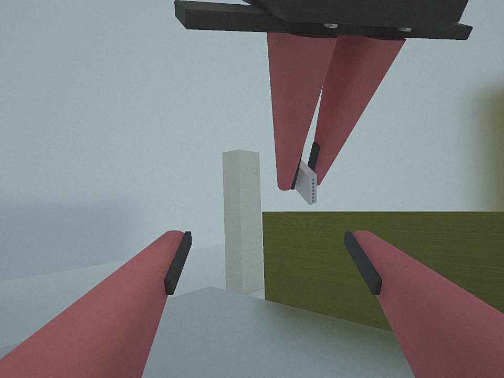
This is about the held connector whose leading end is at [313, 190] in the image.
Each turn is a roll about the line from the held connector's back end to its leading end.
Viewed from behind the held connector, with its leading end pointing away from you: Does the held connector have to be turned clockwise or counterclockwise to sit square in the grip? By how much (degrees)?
Counterclockwise, 13 degrees
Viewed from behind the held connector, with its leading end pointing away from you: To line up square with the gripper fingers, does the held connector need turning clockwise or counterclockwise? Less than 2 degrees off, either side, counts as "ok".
Counterclockwise
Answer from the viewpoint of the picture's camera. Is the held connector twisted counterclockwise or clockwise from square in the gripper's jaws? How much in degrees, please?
Counterclockwise, 13 degrees
